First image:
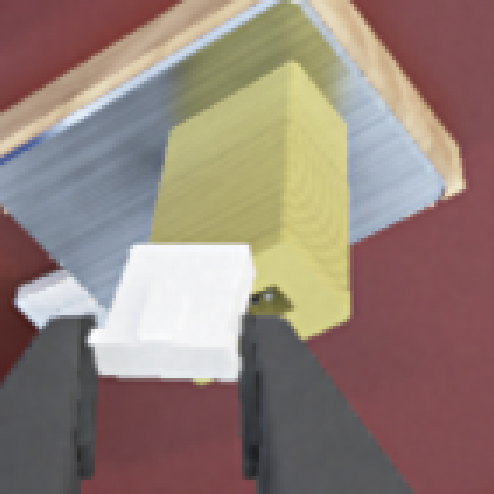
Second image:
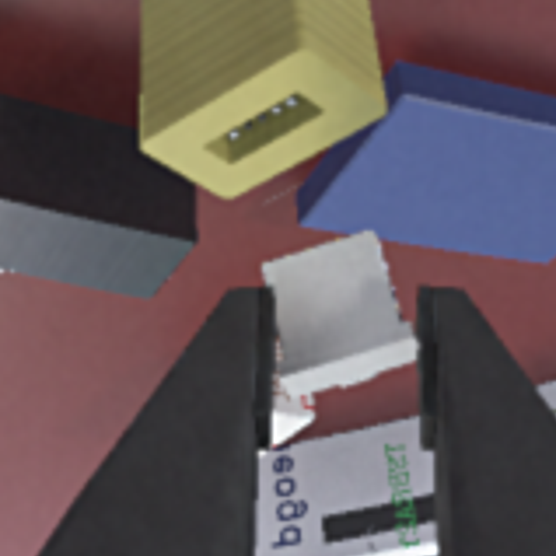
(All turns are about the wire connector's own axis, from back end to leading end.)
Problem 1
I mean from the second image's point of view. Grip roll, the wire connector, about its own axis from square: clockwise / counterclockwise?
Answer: counterclockwise

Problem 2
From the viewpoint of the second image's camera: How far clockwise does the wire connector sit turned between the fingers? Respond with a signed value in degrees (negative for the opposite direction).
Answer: -13

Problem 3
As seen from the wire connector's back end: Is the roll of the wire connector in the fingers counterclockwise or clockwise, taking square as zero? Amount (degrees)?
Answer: counterclockwise, 13°

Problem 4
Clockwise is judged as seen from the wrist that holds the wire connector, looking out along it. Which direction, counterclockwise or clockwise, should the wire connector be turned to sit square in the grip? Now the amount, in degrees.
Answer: clockwise, 13°
